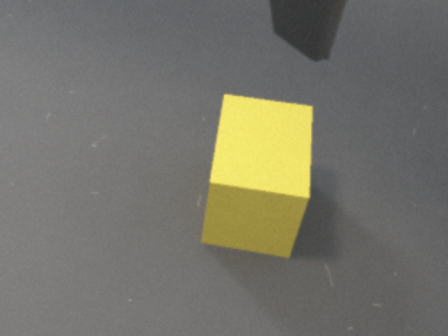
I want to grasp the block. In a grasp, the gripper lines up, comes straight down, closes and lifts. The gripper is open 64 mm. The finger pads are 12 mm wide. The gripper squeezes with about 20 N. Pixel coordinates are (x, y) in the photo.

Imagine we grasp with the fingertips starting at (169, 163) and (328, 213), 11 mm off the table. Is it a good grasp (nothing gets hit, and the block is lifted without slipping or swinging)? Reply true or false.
true
